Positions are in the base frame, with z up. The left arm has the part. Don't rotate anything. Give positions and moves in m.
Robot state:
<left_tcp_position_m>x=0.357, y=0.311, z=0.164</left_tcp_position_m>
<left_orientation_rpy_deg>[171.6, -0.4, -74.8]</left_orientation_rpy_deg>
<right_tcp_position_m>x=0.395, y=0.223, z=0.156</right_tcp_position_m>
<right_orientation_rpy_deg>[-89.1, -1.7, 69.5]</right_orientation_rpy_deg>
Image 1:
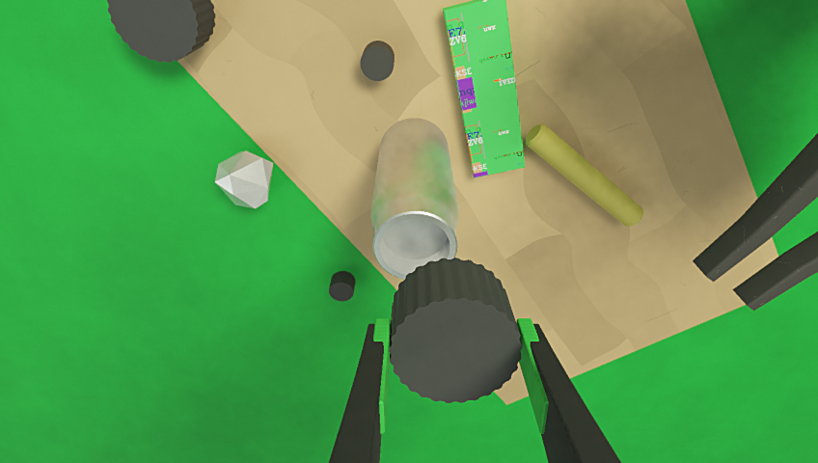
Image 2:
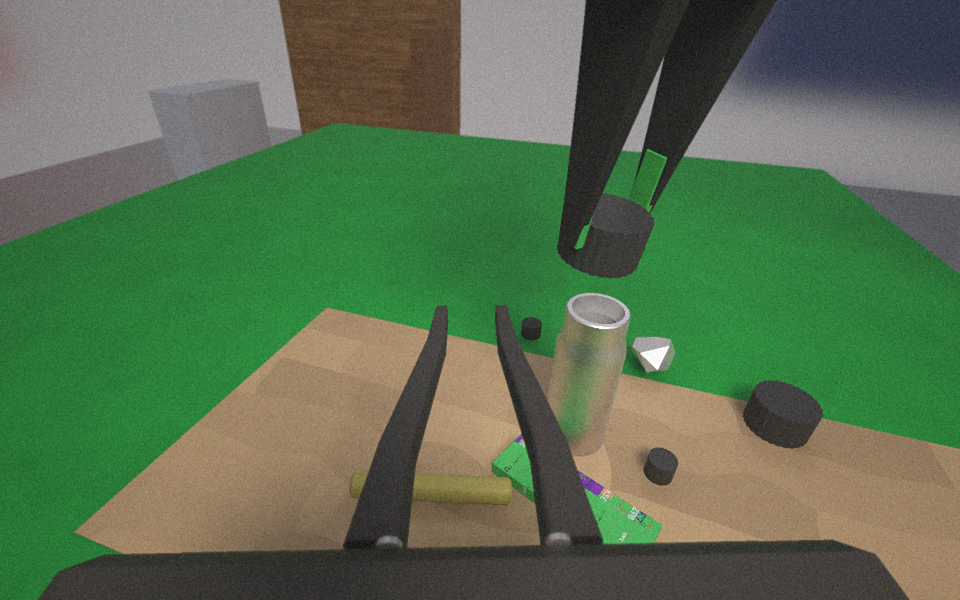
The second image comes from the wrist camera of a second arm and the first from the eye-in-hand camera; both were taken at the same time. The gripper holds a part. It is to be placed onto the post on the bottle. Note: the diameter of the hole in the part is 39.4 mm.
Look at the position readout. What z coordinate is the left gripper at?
0.164
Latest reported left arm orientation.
[171.6, -0.4, -74.8]
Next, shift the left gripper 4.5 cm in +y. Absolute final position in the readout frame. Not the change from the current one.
x=0.357, y=0.356, z=0.164
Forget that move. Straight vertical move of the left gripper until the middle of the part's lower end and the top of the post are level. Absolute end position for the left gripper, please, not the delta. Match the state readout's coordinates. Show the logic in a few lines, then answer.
Now at x=0.357, y=0.311, z=0.164
Move by x=0.000, y=0.000, z=-0.041
x: 0.357 + 0.000 = 0.357
y: 0.311 + 0.000 = 0.311
z: 0.164 - 0.041 = 0.123
Final answer: x=0.357, y=0.311, z=0.123
